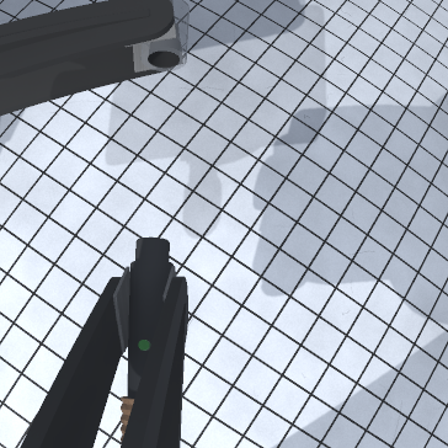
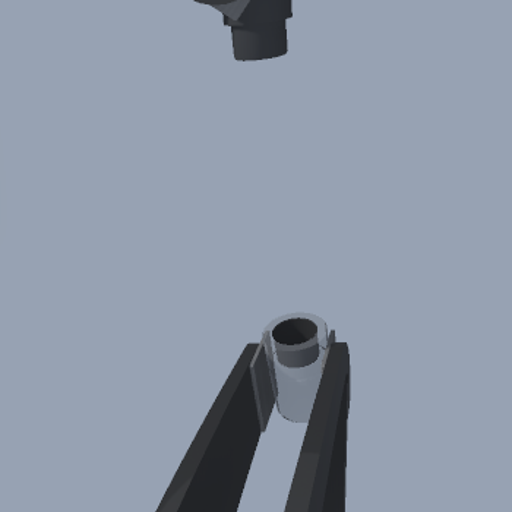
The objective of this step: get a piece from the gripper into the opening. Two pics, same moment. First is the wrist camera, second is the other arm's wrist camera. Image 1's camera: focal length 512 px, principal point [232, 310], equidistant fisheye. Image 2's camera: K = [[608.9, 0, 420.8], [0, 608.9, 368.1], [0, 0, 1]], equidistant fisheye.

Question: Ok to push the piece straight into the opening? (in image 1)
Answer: Yes. It's lined up and straight, so guide it straight in.
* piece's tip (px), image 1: [152, 241]
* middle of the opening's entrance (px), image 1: [163, 59]
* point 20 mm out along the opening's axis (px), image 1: [160, 109]
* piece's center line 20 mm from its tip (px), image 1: [150, 306]
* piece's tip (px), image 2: [261, 55]
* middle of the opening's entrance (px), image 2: [294, 331]
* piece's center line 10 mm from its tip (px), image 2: [256, 5]
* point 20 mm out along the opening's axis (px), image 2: [283, 257]
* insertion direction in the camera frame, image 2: [0.00, 0.77, 0.64]
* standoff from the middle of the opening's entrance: 64.4 mm
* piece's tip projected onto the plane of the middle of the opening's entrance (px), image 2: [294, 331]
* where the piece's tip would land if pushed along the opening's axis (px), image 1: [163, 59]
